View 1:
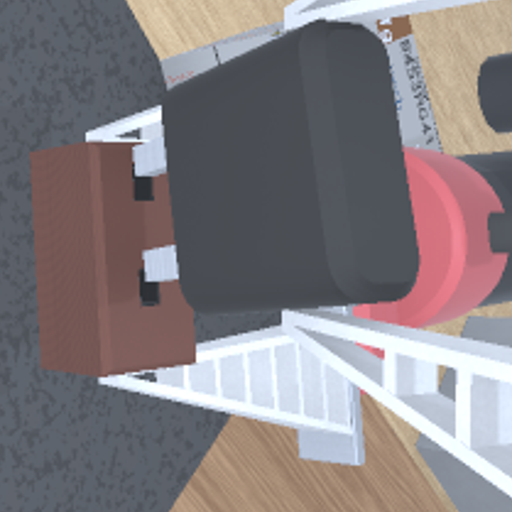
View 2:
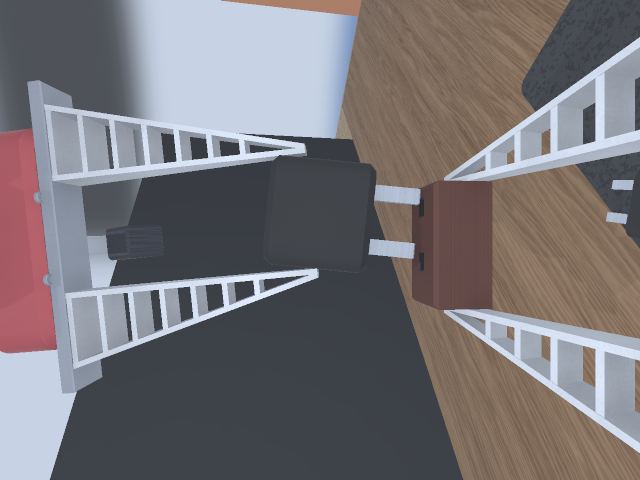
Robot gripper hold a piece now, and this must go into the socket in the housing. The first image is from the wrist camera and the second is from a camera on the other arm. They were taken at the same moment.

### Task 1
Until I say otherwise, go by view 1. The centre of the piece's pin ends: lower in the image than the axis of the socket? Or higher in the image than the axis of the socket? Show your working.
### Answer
Tip at (146, 214), socket at (146, 234)
Gap along the axis ≈ 1.6 mm
Pushed straight in, it lands at (140, 214)
Its miss has a component of 20.4 px toward the top of the picture
Scale that way ≈ 4.75 px/mm
Offset = 20.4 / 4.75 = 4.3 mm
Answer: Higher
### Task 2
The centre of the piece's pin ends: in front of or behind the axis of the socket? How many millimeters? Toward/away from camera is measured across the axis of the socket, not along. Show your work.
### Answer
View 1: tip at (146, 214), socket at (146, 234)
View 2: tip at (416, 224), socket at (421, 234)
Let g be the gap along the axis, d the offset away from view 1's camera, and s the offset downward in view 1
s ≈ -4.3 mm
In view 1 it looks 0.3 mm out along the axis: 0.67 g + 0.74 d + 0.01 s = 0.3
In view 2 it looks 2.0 mm out along the axis: 0.93 g - 0.36 d - 0.02 s = 2.0
Solving: g = 1.7 mm, d = -1.0 mm
Answer: In front, 1.0 mm
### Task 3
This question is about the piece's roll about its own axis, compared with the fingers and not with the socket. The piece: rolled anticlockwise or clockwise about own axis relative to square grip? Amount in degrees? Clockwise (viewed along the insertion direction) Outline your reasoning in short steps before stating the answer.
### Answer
Across its tip, its midline runs from (139, 148) to (152, 281)
Square in the fingers, that would run from (139, 148) to (153, 281)
So it's rolled about 0°
Answer: 0 deg
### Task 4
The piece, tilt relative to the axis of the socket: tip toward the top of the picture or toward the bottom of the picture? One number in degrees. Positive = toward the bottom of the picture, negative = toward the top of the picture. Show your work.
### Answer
Tip at (146, 214)
50 mm back along its center line: (320, 167)
If it were straight, that would be at (353, 197)
The difference has a component of 31.9 px toward the top of the picture
At about 6.16 px/mm, that's 31.9 / 6.16 = 5.2 mm
Its rear end leans asin(5.2 / 50) = 6° that way, so its tip points toward the bottom of the picture
Answer: 6
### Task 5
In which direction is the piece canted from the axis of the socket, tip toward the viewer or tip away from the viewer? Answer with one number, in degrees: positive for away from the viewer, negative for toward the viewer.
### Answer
8
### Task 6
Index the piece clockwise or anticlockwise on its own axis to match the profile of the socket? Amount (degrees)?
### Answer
Anticlockwise, 2 deg
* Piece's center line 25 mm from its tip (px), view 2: (355, 218)
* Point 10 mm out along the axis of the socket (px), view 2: (397, 234)
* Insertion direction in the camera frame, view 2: [0.99, 0.00, 0.11]
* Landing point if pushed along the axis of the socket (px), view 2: (420, 224)
